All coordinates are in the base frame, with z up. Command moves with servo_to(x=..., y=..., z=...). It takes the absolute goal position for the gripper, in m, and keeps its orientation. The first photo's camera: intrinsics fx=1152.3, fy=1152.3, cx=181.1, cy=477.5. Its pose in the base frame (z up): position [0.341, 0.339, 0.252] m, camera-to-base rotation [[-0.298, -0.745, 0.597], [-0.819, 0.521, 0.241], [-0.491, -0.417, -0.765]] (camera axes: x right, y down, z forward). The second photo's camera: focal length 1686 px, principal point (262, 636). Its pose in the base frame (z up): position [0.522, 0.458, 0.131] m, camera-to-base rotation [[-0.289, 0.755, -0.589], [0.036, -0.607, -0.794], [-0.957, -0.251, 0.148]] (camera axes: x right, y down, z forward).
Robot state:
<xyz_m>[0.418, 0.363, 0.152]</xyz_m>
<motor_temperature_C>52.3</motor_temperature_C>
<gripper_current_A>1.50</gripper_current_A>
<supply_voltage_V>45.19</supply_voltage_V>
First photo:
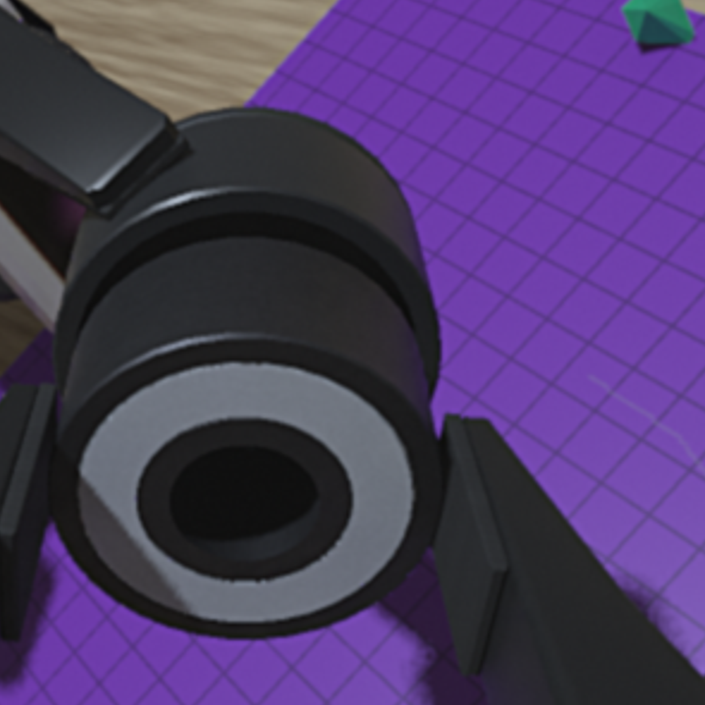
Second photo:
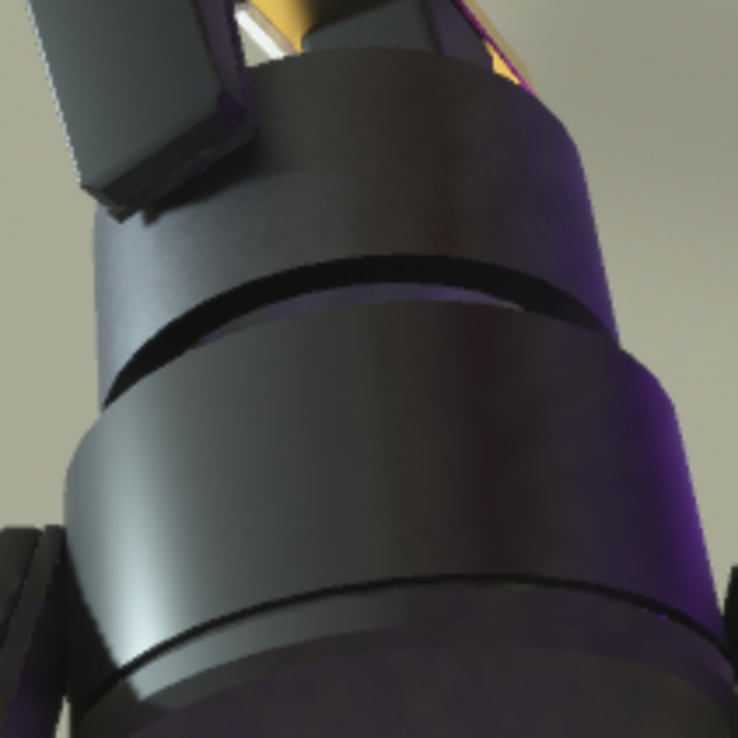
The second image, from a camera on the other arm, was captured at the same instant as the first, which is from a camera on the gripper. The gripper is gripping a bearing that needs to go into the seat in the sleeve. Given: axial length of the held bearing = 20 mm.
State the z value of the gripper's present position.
0.152 m

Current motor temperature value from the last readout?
52.3 C

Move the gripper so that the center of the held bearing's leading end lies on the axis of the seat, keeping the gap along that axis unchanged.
servo_to(x=0.418, y=0.363, z=0.152)

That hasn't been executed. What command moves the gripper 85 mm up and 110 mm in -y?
servo_to(x=0.418, y=0.253, z=0.237)
